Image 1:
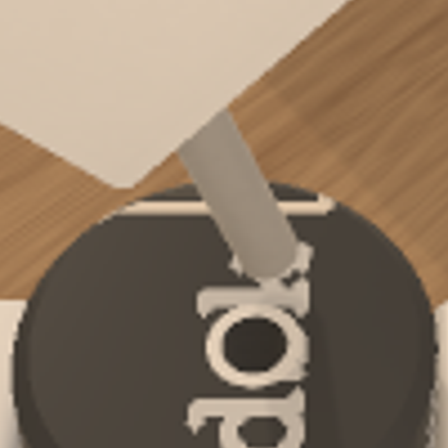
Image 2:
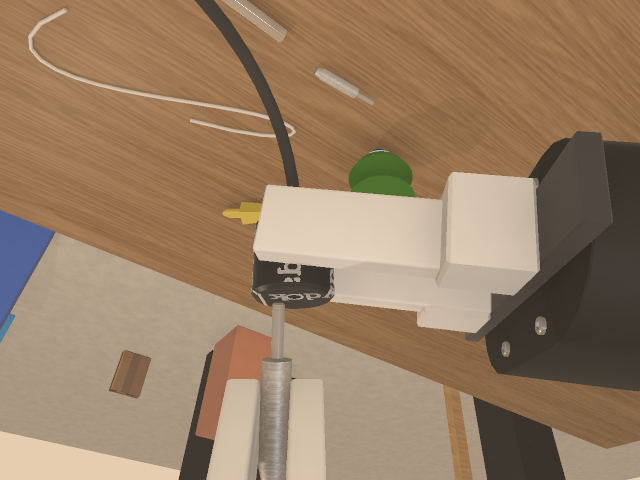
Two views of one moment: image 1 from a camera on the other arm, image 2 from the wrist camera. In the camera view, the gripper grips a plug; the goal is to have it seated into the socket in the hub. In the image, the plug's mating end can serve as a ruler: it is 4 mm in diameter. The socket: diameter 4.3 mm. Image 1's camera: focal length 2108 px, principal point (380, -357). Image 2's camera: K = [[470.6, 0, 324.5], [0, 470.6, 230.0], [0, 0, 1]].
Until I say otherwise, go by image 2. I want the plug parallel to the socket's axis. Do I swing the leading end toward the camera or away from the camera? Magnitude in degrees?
away, 19.3°

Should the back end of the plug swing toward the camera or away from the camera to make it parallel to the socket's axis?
toward
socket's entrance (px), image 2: (294, 296)

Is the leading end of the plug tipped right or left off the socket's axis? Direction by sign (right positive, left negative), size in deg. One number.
0.2
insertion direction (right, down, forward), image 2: [-0.01, -0.91, 0.42]
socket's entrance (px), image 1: (254, 345)
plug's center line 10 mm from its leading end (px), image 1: (217, 158)
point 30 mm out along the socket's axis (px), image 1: (235, 14)

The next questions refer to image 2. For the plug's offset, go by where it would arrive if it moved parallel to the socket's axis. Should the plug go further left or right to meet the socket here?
right

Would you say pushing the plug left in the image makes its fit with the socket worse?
Yes
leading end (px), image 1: (273, 261)
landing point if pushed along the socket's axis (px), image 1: (274, 281)
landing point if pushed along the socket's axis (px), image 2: (278, 296)
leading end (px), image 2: (278, 302)
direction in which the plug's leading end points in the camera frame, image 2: [0.02, -0.99, 0.10]
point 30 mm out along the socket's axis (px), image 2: (292, 393)
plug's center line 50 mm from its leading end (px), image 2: (273, 464)
